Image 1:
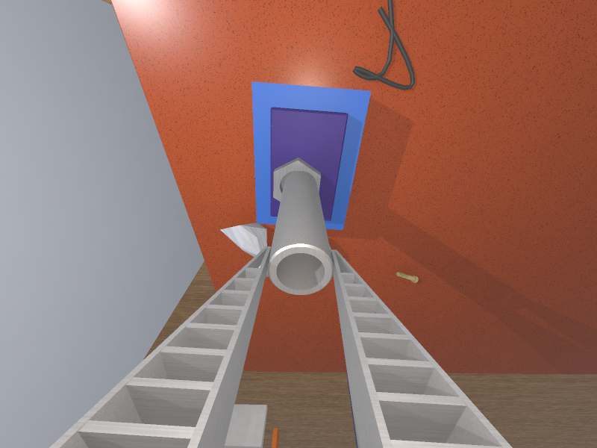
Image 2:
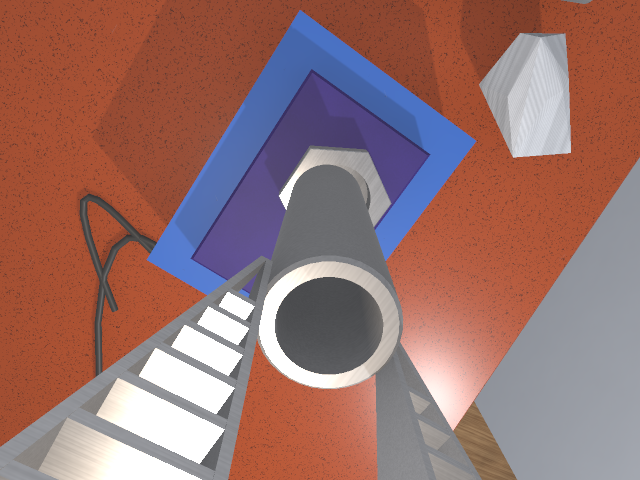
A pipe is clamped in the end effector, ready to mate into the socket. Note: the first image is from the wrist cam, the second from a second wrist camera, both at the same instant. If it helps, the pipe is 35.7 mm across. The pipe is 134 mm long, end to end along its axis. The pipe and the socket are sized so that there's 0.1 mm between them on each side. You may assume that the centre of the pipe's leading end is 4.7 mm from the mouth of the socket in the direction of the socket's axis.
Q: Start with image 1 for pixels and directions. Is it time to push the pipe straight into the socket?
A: Not yet. Shift the pipe 4 mm to the left and 2 mm away from the viewer. Then slide it straight in.
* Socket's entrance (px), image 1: (296, 187)
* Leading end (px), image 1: (300, 187)
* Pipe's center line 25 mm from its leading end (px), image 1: (300, 196)
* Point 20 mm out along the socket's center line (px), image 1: (295, 194)
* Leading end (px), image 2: (326, 200)
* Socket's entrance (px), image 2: (335, 199)
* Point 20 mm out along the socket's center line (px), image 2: (338, 209)
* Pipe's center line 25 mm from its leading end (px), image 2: (326, 212)
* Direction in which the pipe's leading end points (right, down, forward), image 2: [0.01, -0.30, 0.95]
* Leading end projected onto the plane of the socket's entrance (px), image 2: (326, 198)
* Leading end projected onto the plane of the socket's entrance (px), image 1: (300, 185)
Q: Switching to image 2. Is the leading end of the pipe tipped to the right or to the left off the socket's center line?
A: Right
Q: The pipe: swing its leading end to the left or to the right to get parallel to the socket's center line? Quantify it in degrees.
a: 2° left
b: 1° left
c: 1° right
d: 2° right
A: a
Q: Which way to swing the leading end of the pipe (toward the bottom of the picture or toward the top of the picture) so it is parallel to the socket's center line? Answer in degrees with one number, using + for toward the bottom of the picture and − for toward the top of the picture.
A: 1
